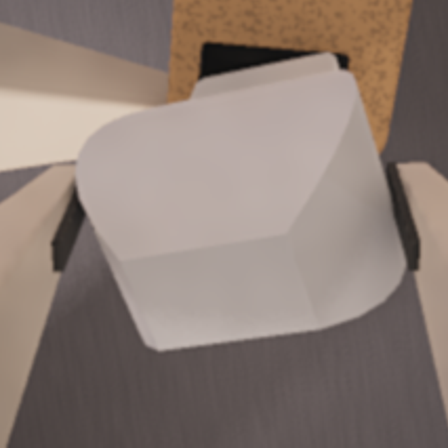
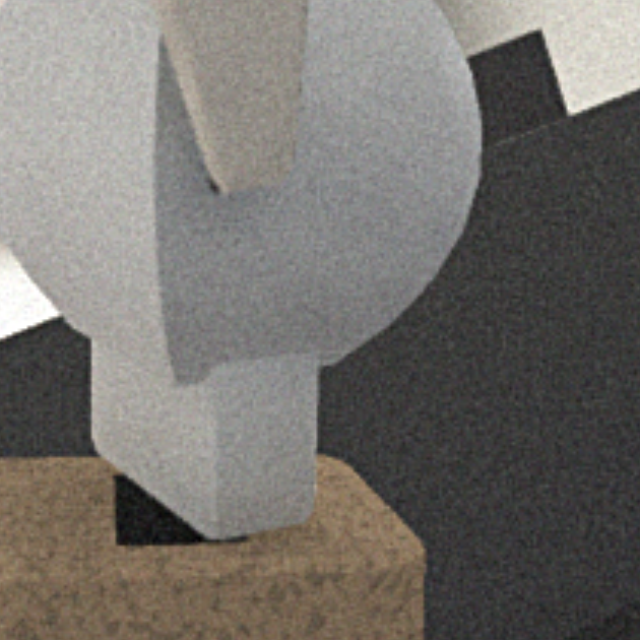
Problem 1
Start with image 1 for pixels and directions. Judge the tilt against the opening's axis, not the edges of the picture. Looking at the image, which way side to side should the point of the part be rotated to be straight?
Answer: Left
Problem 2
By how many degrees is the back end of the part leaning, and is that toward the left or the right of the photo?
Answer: 7.9°, toward the left.
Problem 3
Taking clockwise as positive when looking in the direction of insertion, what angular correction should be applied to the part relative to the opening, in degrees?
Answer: 23.1°
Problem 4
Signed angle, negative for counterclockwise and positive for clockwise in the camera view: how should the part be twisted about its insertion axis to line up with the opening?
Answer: 23.1°
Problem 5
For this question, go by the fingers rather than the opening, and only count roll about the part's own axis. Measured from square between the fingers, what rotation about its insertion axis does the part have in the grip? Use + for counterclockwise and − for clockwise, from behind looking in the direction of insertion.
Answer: 17.2°
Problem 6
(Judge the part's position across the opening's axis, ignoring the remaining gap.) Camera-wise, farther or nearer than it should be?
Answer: Farther
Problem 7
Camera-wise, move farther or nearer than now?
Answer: Nearer
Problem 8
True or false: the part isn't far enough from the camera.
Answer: False
